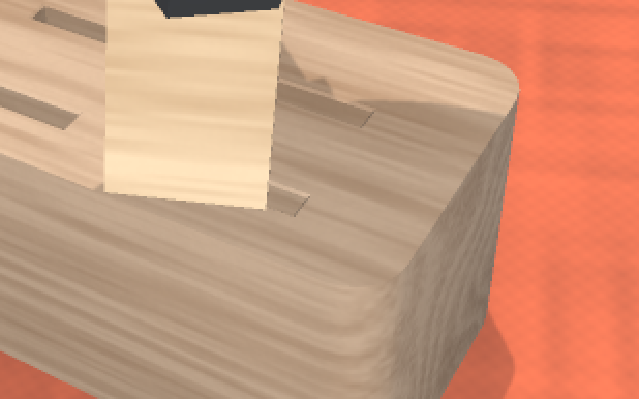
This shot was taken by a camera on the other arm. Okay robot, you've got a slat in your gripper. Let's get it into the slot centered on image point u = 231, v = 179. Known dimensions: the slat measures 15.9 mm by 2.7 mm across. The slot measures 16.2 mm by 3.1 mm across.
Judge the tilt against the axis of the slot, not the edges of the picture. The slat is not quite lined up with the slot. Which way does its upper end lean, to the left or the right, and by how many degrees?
To the right, 5°
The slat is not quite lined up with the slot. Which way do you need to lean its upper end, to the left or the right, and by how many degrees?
To the left, 5°
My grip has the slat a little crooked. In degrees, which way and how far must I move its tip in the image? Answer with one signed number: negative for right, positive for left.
-5°
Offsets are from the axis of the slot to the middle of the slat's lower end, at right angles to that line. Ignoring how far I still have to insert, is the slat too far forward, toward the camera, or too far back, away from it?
It's too far forward.
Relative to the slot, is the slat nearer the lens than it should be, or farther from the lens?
Nearer
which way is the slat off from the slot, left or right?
left
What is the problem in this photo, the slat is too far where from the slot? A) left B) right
A
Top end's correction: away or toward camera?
toward
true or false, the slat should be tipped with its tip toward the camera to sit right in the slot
false
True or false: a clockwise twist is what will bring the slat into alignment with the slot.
True
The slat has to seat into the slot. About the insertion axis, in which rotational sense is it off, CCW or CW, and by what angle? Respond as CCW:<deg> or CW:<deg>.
CCW:24
